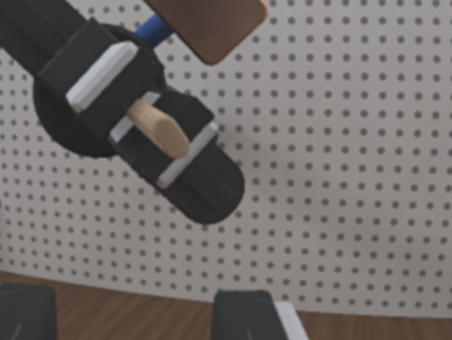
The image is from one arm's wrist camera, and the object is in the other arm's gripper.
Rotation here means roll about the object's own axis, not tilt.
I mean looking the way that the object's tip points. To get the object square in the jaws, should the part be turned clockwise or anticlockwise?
Clockwise

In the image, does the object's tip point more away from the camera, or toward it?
Toward

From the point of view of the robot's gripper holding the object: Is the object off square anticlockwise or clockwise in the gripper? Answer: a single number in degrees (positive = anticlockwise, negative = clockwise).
11

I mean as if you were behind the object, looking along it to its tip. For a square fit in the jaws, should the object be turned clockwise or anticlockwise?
Clockwise

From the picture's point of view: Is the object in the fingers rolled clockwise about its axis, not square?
Yes
